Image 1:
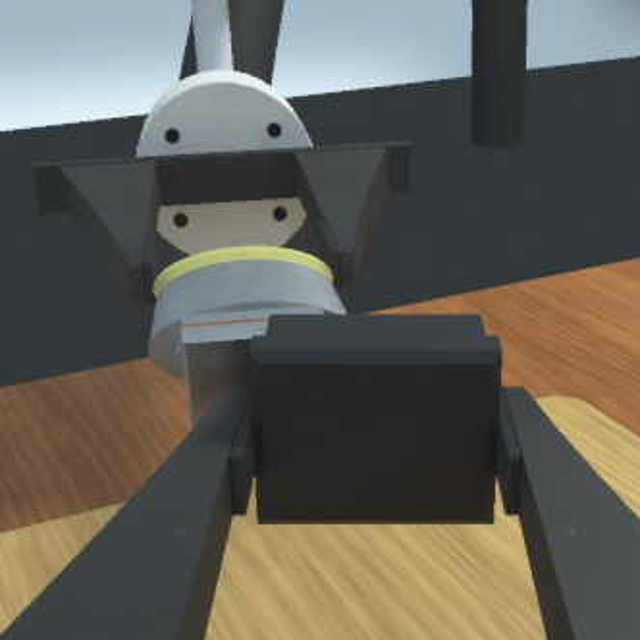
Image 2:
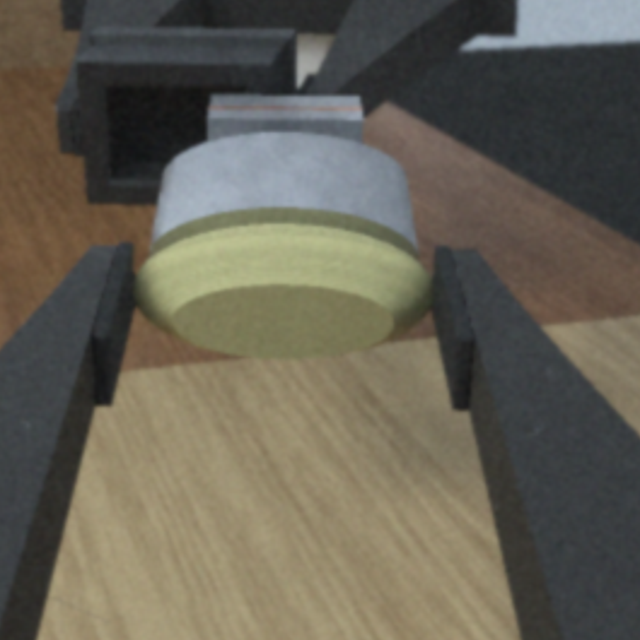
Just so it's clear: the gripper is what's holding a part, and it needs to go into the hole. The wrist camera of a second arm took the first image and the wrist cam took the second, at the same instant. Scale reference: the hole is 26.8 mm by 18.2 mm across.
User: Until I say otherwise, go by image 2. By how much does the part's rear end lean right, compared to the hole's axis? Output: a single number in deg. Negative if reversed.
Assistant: +9
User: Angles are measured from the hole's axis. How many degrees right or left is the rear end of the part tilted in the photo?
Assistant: 9° right.
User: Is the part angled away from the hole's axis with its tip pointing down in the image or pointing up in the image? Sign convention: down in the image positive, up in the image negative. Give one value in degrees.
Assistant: -1
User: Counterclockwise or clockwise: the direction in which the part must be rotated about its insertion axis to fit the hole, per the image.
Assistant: counterclockwise
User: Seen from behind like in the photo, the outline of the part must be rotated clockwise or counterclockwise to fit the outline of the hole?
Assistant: counterclockwise
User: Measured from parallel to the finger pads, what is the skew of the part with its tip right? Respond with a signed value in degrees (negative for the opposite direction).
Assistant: 0
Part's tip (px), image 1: (259, 382)
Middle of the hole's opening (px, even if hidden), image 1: (375, 388)
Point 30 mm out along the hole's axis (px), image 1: (375, 332)
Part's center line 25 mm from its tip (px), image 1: (252, 339)
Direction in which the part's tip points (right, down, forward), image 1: [0.15, 0.39, -0.91]
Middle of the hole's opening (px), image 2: (175, 136)
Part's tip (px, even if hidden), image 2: (285, 141)
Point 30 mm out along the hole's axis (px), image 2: (136, 186)
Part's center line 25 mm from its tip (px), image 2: (284, 187)
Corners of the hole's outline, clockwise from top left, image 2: (103, 87), (244, 90), (247, 184), (109, 180)
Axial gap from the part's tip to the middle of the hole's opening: 2.2 mm
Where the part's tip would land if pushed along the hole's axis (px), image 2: (287, 138)
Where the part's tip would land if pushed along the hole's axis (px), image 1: (258, 387)
